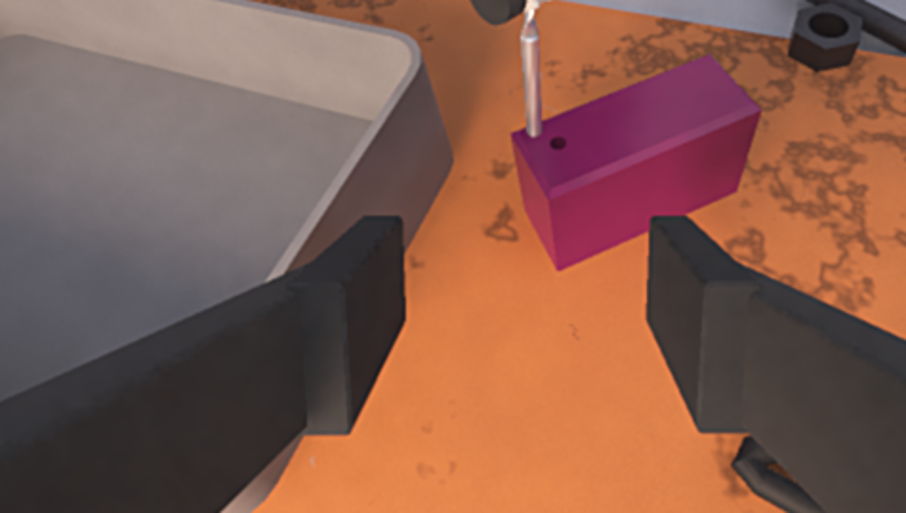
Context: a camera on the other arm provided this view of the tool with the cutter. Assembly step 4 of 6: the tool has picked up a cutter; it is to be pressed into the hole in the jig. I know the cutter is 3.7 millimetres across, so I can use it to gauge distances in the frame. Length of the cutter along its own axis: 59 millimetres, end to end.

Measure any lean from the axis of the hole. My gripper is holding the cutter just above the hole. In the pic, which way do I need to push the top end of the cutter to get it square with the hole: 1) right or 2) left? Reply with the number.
2
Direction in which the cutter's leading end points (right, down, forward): [0.03, 0.67, 0.74]
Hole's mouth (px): [558, 143]
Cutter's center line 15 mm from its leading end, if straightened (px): [528, 86]
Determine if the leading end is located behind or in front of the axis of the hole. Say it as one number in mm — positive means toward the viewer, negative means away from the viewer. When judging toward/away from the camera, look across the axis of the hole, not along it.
-3.9
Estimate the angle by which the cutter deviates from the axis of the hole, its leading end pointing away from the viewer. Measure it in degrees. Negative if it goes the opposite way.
-7
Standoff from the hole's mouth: 0.3 mm
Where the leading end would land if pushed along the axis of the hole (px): [534, 133]
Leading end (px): [534, 132]
